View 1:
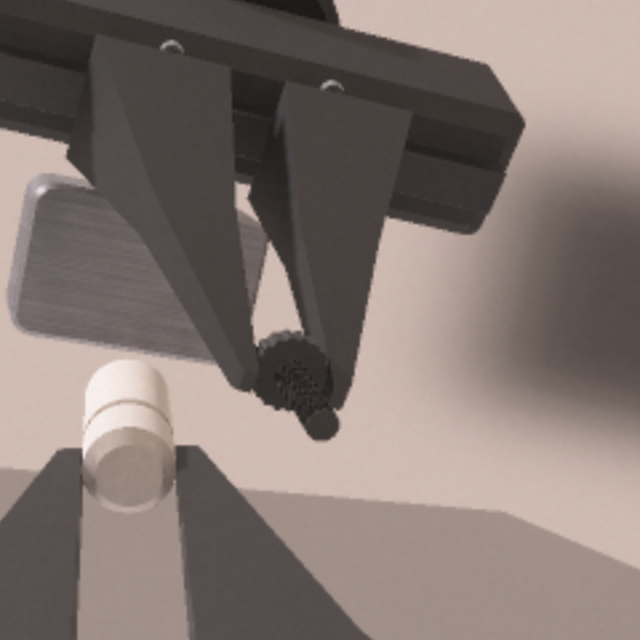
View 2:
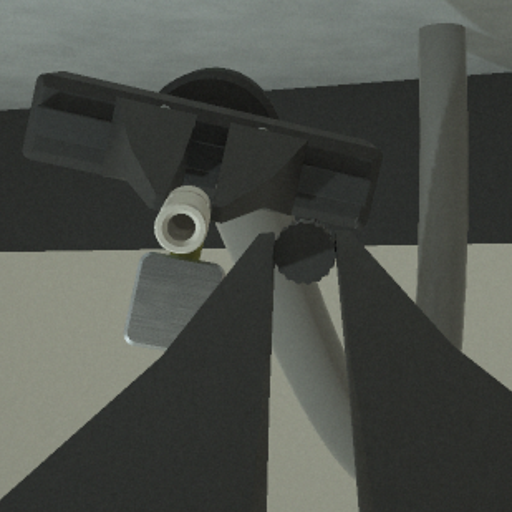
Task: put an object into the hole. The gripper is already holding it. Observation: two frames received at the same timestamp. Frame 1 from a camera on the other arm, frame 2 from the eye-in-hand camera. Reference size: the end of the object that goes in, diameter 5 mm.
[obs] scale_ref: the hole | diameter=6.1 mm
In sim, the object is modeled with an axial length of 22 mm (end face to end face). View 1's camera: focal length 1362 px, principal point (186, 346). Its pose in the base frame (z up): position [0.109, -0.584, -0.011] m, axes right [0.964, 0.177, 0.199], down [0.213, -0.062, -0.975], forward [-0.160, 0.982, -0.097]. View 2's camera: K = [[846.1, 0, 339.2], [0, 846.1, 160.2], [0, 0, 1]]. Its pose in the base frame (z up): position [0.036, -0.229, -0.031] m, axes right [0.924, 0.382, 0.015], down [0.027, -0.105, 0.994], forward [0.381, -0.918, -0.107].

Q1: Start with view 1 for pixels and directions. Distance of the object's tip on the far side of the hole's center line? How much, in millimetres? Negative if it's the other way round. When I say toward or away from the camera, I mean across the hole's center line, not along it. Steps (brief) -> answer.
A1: Leading end at (323, 426), hole at (127, 397)
Gap along the axis ≈ 3.0 mm
Pushed straight in, it lands at (326, 435)
Its miss has a component of 75.2 px to the far side
Scale that way ≈ 6.85 px/mm
Offset = 75.2 / 6.85 = 11.0 mm
=> 11.0
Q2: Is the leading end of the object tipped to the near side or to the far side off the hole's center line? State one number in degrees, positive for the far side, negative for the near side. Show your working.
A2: Leading end at (323, 426)
20 mm back along its center line: (287, 371)
If it were straight, that would be at (304, 373)
The difference has a component of 5.9 px to the near side
At about 6.13 px/mm, that's 5.9 / 6.13 = 1.0 mm
Its tail end leans asin(1.0 / 20) = 3° that way, so its leading end points to the far side
=> 3
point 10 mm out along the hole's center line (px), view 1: (127, 370)
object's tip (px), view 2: (311, 229)
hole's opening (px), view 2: (180, 228)
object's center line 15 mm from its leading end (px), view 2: (306, 245)
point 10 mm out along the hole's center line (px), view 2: (177, 238)
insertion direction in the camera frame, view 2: [-0.11, -0.13, 0.99]
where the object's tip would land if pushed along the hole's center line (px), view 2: (310, 226)
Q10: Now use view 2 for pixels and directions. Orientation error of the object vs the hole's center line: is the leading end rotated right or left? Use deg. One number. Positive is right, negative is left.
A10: 8
